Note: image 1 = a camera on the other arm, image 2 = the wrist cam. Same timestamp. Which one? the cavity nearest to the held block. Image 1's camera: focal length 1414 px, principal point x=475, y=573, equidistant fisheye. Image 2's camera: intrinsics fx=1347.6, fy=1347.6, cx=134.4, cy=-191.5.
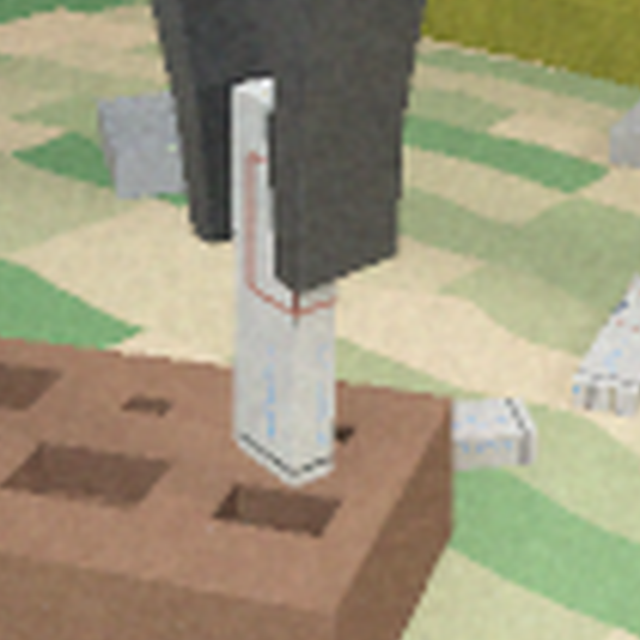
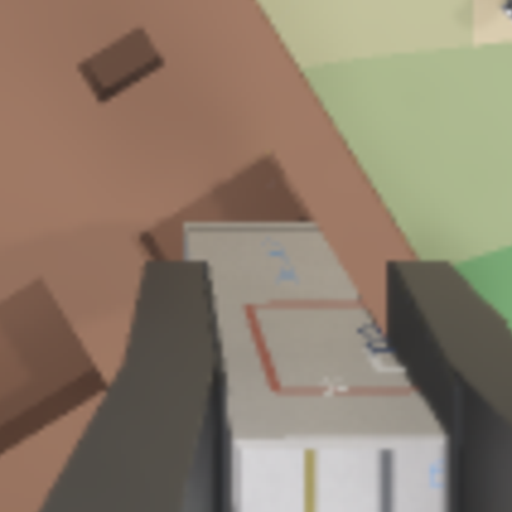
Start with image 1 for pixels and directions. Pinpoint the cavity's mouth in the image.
x=276, y=506
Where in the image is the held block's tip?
x=283, y=460
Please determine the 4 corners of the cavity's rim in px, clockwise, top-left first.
x=236, y=479, x=342, y=496, x=318, y=534, x=209, y=515
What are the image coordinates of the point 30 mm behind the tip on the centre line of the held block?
x=284, y=315
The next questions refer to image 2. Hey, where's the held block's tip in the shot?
x=248, y=255
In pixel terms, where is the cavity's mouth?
x=227, y=236
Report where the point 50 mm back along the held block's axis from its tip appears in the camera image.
x=304, y=399
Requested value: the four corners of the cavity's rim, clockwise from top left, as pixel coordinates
x=137, y=238, x=268, y=156, x=317, y=235, x=186, y=317
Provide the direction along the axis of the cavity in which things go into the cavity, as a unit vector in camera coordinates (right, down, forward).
[0.02, 0.02, 1.00]
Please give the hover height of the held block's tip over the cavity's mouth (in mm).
10.8 mm
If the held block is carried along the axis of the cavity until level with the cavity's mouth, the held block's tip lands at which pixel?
x=244, y=231
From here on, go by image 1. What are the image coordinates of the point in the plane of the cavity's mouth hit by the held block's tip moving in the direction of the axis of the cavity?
x=286, y=509
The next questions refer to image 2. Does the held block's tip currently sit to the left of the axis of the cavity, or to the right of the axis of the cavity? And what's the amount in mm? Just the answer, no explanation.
right, 2.4 mm
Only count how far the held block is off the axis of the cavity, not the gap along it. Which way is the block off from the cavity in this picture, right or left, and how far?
Right, 2.4 mm
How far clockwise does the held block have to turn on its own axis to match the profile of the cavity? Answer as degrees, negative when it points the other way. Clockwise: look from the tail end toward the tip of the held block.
-32
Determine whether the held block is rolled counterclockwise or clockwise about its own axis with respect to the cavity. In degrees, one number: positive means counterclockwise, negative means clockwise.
-32
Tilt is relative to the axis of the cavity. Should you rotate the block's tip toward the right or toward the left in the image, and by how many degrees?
Toward the right, 3°
